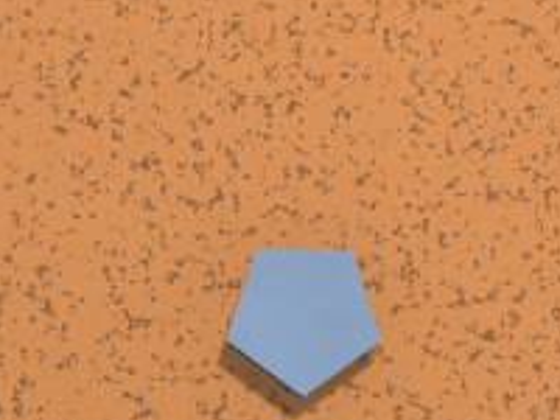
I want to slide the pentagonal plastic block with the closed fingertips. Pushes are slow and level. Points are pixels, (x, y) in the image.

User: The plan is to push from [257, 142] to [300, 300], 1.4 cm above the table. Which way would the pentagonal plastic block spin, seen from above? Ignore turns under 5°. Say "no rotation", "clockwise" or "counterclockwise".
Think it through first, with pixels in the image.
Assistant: In the image, it goes mostly down.
The center of mass is at [302, 317].
The push's line passes through the center of mass.
Pushing down, through the center of mass, slides it with almost no turn.
Answer: no rotation
